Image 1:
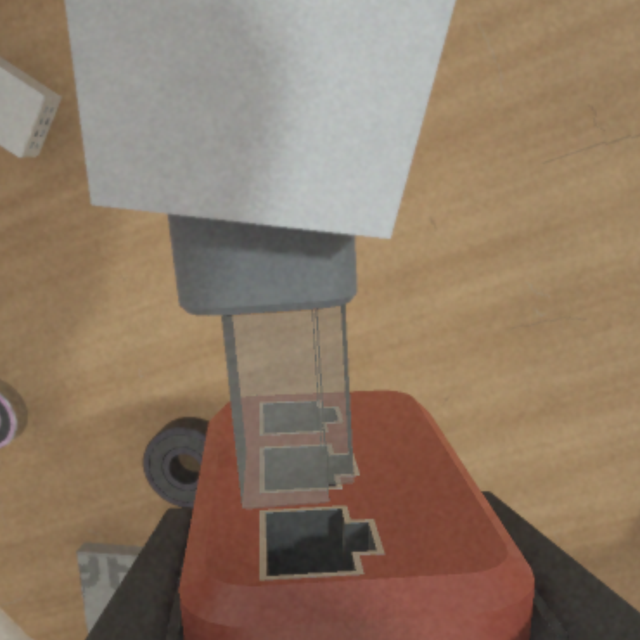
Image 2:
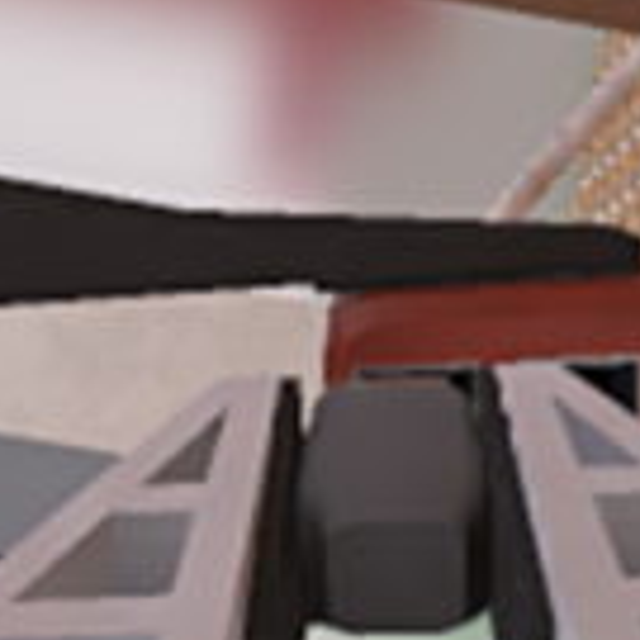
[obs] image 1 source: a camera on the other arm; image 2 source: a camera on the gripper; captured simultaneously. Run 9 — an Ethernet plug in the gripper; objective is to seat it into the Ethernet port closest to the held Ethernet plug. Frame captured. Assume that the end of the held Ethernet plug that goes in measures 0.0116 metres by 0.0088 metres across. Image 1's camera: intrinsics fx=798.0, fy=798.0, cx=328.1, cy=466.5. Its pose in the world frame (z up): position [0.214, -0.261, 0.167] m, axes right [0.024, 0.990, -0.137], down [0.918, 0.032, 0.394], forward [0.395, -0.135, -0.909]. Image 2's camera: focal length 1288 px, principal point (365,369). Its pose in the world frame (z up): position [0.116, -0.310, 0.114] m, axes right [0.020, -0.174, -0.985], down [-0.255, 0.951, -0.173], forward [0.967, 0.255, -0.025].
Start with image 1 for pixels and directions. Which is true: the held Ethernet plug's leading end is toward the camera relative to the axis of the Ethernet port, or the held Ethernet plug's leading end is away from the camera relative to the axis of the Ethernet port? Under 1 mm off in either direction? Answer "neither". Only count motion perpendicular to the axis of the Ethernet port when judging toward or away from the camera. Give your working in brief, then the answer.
Image 1: tip at (284,477), Ethernet port at (307,539)
Image 2: tip at (389,409), Ethernet port at (416,403)
Let g be the gap along the axis, d the offset away from image 1's camera, and s the offset to the right in image 1
s ≈ -1.7 mm
In image 1 it looks 5.2 mm out along the axis: 0.89 g + 0.46 d + 0.01 s = 5.2
In image 2 it looks -2.8 mm across the axis (right is positive): 0.99 d - 0.13 s = -2.8
Solving: g = 7.4 mm, d = -3.1 mm
So: Toward

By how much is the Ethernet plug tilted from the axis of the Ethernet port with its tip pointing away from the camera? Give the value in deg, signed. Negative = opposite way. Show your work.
If it were straight, the Ethernet plug would be seen about 67° from end-on
It's seen about 67° from end-on
Its rear end leans 67 - 67 = 0°
So: 0

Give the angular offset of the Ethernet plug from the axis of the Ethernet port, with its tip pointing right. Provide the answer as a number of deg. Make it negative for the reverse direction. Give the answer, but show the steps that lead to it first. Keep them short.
Tip at (284,477)
10 mm back along its center line: (274,359)
If it were straight, that would be at (279,358)
The difference has a component of 4.7 px left
At about 12.9 px/mm, that's 4.7 / 12.9 = 0.4 mm
Its rear end leans asin(0.4 / 10) = 2° that way, so its tip points right
So: 2

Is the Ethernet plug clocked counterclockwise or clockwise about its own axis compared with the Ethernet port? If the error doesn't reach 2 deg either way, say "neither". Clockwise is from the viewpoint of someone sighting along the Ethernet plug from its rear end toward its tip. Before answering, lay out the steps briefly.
Across its tip, its midline runs from (231,481) to (338,473)
Matched to the Ethernet port, that would run from (231,482) to (338,473)
So it's rolled about 1° clockwise
So: neither

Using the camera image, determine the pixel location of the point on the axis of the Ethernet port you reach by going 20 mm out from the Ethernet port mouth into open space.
(299,317)

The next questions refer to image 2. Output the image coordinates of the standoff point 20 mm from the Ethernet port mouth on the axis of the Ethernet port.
(426,465)

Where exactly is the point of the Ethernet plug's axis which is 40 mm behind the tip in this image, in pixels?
(395,553)

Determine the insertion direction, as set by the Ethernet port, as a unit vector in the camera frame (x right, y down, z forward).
[0.00, -0.26, 0.97]

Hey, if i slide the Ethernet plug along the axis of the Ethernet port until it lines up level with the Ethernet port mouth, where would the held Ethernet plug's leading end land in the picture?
(387,388)

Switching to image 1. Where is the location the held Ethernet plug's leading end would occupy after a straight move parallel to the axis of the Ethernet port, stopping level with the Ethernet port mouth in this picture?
(288,557)

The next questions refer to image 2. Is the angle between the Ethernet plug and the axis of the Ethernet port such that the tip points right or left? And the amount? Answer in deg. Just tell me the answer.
0 deg
